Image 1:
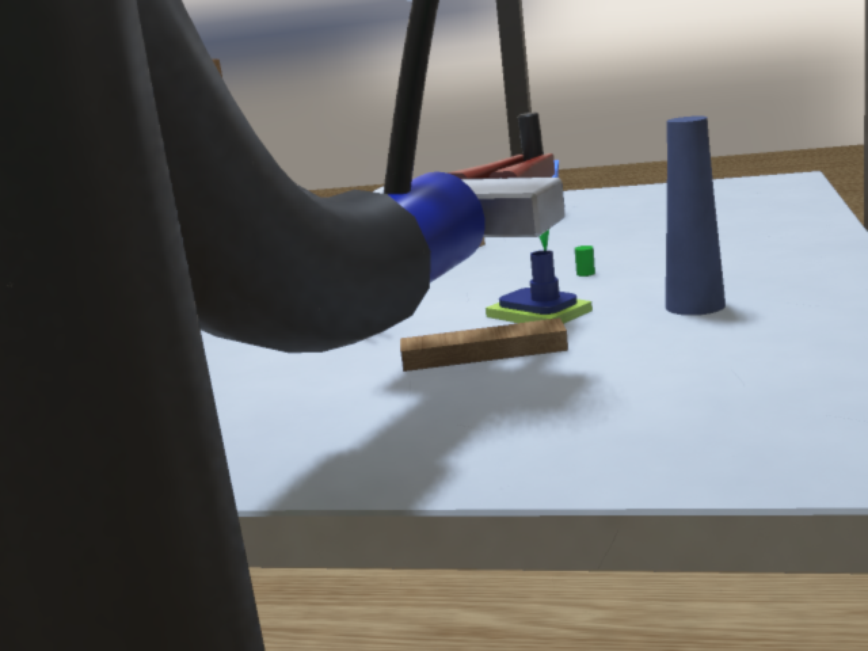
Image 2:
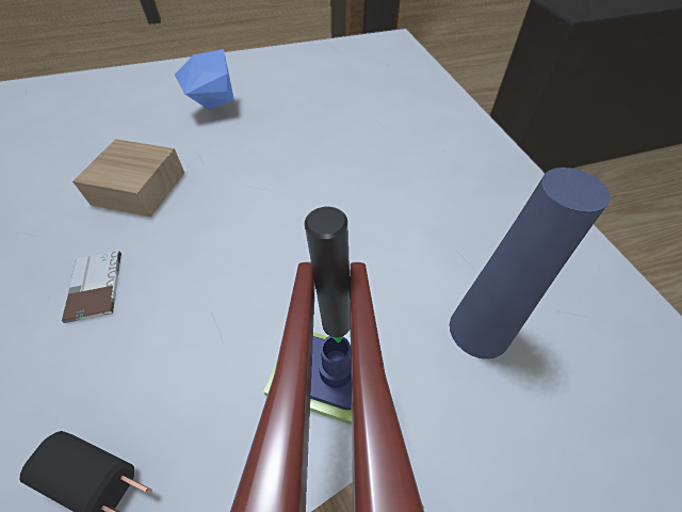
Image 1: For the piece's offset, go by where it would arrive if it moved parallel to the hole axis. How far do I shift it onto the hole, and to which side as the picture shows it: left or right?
3 mm to the left

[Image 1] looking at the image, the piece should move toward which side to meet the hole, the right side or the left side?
the left side

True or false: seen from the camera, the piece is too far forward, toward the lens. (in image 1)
False

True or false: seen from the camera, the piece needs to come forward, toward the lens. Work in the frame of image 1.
True

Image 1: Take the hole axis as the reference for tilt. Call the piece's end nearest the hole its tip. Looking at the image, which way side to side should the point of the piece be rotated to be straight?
Left

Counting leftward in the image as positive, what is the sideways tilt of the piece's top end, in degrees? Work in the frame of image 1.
2°

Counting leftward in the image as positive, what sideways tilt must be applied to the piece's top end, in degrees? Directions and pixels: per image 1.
-2°
